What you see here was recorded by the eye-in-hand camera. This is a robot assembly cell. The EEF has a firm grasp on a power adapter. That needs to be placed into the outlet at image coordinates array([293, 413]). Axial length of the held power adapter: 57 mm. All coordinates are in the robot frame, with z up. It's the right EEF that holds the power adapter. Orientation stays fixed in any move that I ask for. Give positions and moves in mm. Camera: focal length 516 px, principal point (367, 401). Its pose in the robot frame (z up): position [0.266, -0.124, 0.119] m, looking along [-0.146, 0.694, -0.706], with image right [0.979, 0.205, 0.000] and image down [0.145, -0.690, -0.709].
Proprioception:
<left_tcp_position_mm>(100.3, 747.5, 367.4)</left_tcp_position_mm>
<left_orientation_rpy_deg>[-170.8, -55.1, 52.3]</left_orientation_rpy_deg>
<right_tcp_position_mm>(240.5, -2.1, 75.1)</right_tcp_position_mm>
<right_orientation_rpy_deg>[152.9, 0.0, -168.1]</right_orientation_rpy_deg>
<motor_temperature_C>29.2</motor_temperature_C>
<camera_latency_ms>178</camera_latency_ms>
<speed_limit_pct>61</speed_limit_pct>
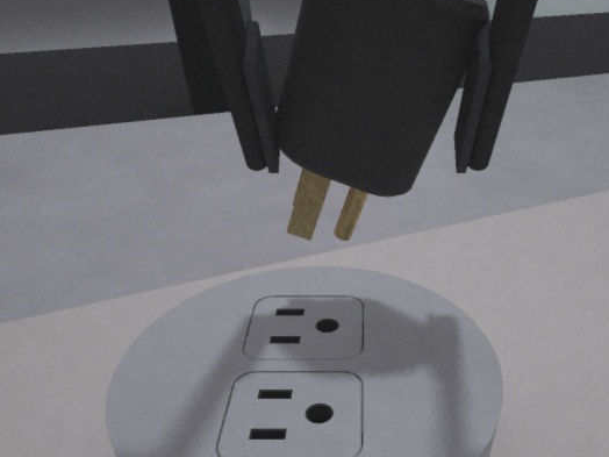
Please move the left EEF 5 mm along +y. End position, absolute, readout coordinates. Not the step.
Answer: (100.3, 752.5, 367.4)
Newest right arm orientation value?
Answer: [152.9, 0.0, -168.1]
